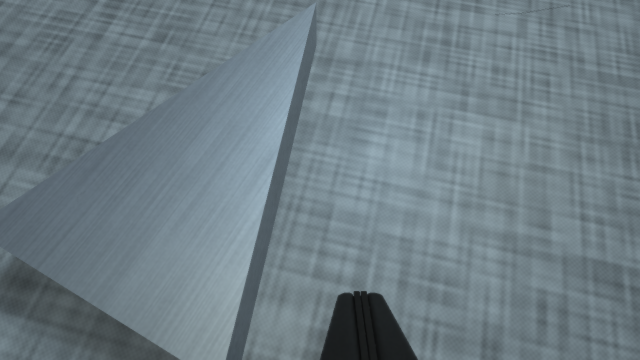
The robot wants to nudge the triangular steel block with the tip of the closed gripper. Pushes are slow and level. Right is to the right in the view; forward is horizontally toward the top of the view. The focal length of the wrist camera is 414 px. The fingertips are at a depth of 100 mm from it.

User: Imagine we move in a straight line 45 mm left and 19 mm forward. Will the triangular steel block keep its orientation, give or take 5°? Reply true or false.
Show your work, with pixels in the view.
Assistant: The push goes from [359, 302] to [186, 227].
In the view, it goes mostly left.
The center of mass is at [193, 188]. Projected to the push's height, it's at [196, 194].
The push's line passes below the center of mass.
Pushing left, below the center of mass, turns it clockwise.
Answer: false

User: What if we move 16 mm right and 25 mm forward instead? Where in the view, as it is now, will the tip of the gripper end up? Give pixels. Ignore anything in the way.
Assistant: [414, 209]
